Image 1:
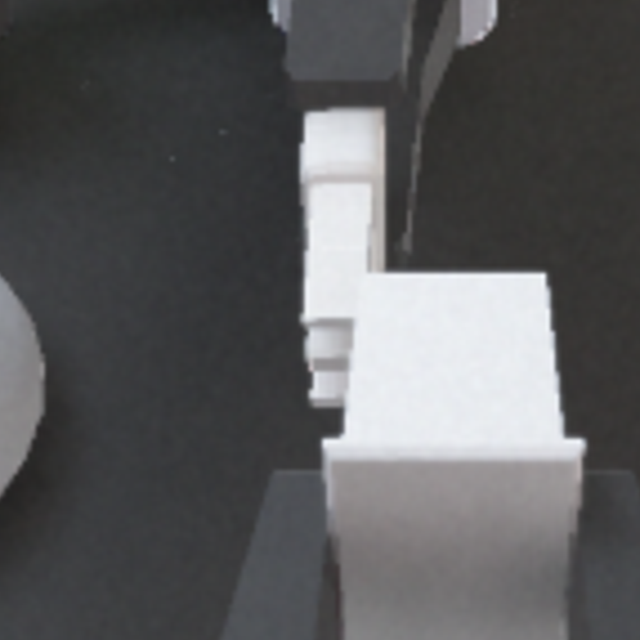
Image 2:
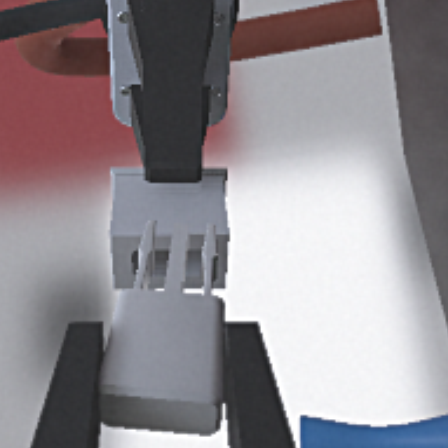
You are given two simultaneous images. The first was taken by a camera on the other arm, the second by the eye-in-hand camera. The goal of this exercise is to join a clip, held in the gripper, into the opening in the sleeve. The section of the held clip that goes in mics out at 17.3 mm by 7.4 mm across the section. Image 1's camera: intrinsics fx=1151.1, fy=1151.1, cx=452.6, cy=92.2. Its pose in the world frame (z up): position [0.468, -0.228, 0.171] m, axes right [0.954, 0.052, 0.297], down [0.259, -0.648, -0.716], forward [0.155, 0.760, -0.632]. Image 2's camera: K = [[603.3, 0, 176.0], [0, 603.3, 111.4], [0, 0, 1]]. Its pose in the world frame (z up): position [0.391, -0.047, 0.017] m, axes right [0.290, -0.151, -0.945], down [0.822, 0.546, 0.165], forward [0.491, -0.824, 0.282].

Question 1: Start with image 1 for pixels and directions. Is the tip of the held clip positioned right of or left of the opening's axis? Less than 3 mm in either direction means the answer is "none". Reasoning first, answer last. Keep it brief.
Leading end at (339, 363), opening at (453, 373)
Gap along the axis ≈ 4.2 mm
Pushed straight in, it lands at (336, 390)
Its miss has a component of 115.2 px left
Scale that way ≈ 8.91 px/mm
Offset = 115.2 / 8.91 = 12.9 mm
Answer: Left
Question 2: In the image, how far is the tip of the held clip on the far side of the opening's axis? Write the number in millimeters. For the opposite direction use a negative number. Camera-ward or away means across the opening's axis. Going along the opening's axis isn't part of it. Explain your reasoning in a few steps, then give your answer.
Image 1: leading end at (339, 363), opening at (453, 373)
Image 2: leading end at (181, 234), opening at (169, 263)
Let g be the gap along the axis, d the offset away from image 1's camera, and s the offset to the right in image 1
s ≈ -12.9 mm
In image 1 it looks 1.1 mm out along the axis: 0.7 g - 0.71 d - 0.05 s = 1.1
In image 2 it looks 2.8 mm across the axis (right is positive): 1.0 d + 0.06 s = 2.8
Solving: g = 4.3 mm, d = 3.6 mm
Answer: 3.6
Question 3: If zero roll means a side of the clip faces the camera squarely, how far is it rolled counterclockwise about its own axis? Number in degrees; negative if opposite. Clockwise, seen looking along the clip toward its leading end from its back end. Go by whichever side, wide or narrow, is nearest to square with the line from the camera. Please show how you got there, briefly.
Across its leading end, its midline runs from (307, 364) to (371, 362)
Square to the camera, that would run from (307, 363) to (371, 364)
So it's rolled about 5° clockwise
Answer: -5
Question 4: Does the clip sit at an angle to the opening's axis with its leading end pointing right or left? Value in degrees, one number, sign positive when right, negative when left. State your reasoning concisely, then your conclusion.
Leading end at (339, 363)
30 mm back along its center line: (345, 190)
If it were straight, that would be at (358, 208)
The difference has a component of 12.9 px left
At about 7.28 px/mm, that's 12.9 / 7.28 = 1.8 mm
Its back end leans asin(1.8 / 30) = 3° that way, so its leading end points right
Answer: 3
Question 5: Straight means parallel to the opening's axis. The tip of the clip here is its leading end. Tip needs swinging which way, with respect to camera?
Toward the camera.
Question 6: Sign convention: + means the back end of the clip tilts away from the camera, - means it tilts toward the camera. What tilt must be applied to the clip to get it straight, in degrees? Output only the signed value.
+6
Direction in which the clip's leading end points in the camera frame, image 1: [0.05, 0.60, -0.80]
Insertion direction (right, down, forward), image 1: [0.00, 0.51, -0.86]
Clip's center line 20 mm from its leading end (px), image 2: (173, 297)
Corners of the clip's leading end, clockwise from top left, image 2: (148, 219), (215, 224), (214, 249), (148, 245)
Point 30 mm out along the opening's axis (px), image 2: (170, 368)
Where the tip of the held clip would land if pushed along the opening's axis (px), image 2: (180, 222)
